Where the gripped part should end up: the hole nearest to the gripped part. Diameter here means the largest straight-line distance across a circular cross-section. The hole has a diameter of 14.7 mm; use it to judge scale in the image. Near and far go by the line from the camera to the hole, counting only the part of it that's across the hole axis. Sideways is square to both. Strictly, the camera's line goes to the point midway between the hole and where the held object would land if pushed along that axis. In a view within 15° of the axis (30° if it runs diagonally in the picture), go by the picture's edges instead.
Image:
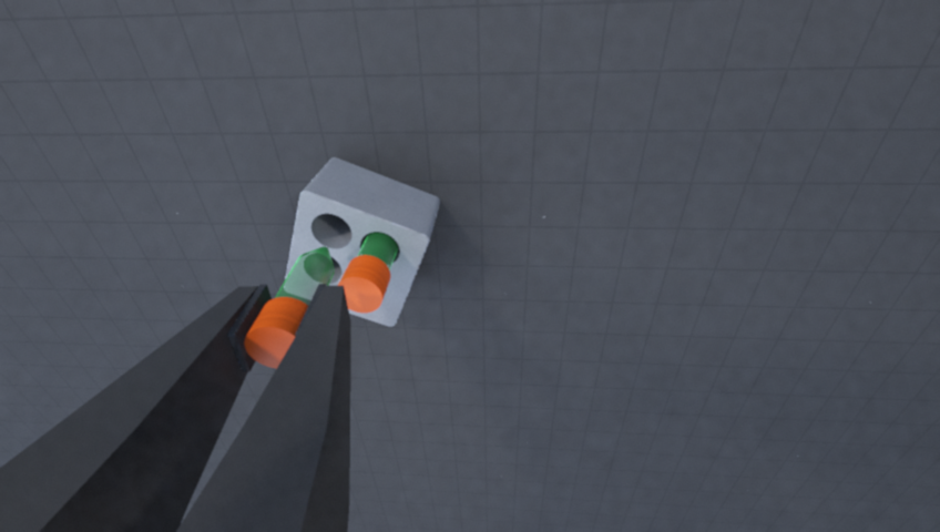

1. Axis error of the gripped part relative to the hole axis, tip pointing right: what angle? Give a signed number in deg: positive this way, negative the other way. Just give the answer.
-3

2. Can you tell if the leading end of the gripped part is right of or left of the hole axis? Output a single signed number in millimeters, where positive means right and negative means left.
1.3

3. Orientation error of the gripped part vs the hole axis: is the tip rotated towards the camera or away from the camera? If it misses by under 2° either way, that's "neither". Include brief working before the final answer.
Tip at (324, 250)
30 mm back along its center line: (296, 304)
If it were straight, that would be at (288, 307)
The difference has a component of 5.4 px towards the camera
At about 2.42 px/mm, that's 5.4 / 2.42 = 2.2 mm
Its tail end leans asin(2.2 / 30) = 4° that way, so its tip points away from the camera
Final answer: Away

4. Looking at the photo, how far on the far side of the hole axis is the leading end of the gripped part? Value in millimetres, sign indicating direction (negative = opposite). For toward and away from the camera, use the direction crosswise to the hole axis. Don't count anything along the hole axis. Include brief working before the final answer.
Tip at (324, 250), hole at (331, 231)
Gap along the axis ≈ 8.3 mm
Pushed straight in, it lands at (332, 237)
Its miss has a component of 4.5 px away from the camera
Scale that way ≈ 2.21 px/mm
Offset = 4.5 / 2.21 = 2.0 mm
Final answer: 2.0

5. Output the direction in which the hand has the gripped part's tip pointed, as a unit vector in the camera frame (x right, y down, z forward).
[-0.01, -0.56, 0.83]
